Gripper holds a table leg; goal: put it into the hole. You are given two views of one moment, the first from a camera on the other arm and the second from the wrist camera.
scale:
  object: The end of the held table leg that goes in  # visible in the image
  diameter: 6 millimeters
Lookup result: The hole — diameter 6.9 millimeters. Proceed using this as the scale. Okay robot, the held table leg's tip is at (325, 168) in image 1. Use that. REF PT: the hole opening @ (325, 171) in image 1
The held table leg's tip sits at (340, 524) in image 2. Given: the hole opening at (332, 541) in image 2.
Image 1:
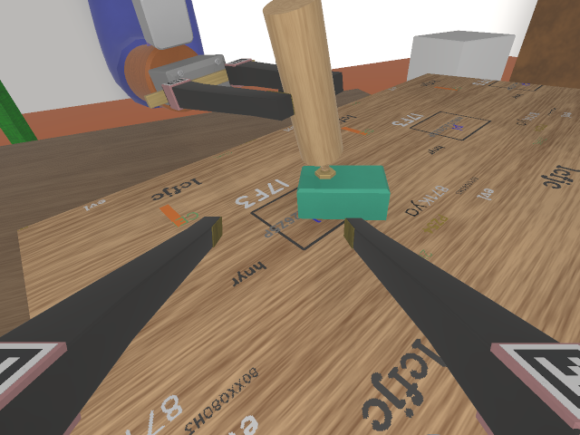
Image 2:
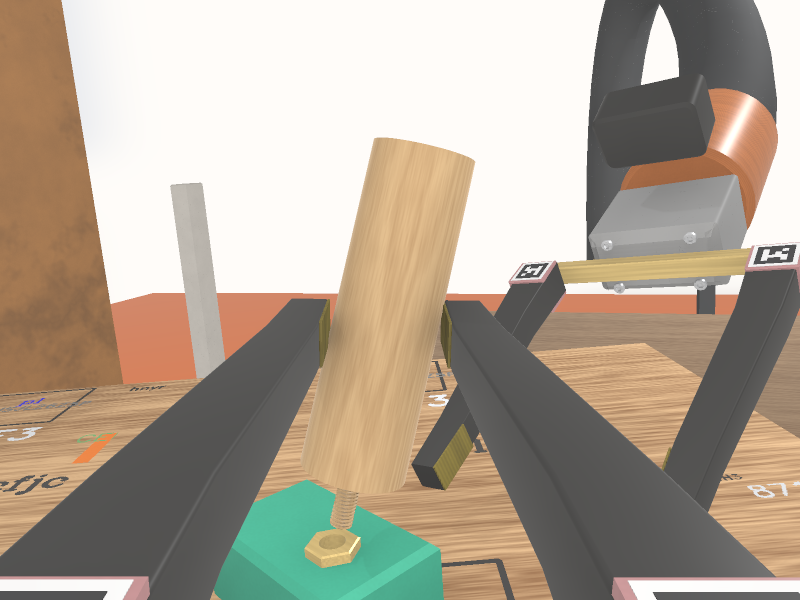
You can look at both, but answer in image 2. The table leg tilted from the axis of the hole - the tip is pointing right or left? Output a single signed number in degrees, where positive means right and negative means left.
-17
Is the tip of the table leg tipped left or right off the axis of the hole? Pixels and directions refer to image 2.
Left
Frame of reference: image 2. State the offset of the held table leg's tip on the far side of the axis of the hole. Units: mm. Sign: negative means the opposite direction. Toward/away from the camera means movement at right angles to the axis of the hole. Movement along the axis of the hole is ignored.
1.7
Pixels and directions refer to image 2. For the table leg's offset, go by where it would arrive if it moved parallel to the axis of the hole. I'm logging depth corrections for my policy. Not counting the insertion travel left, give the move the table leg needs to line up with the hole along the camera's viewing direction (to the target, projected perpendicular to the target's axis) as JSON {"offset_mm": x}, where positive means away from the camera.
{"offset_mm": -1.7}
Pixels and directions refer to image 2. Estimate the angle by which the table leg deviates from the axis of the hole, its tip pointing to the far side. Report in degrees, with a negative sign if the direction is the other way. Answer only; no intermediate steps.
-2
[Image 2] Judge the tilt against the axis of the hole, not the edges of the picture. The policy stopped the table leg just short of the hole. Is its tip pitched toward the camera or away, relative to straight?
Its tip is pitched toward the camera.
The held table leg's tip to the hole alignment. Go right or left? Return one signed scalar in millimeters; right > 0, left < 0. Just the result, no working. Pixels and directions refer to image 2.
-2.5
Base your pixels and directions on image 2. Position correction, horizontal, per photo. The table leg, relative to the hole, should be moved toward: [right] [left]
Left
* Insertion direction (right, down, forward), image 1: [0.07, 0.80, 0.60]
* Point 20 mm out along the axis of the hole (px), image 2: (324, 468)
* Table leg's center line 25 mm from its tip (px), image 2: (361, 432)
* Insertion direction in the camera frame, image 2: [0.07, 0.98, 0.19]
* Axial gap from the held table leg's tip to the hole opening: 3.5 mm
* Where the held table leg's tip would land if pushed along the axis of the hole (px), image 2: (341, 536)
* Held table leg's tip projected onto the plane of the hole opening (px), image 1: (325, 173)
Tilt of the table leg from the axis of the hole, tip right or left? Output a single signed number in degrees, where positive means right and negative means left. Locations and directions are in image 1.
9
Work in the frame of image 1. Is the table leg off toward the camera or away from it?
toward
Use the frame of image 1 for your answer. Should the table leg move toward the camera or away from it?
away
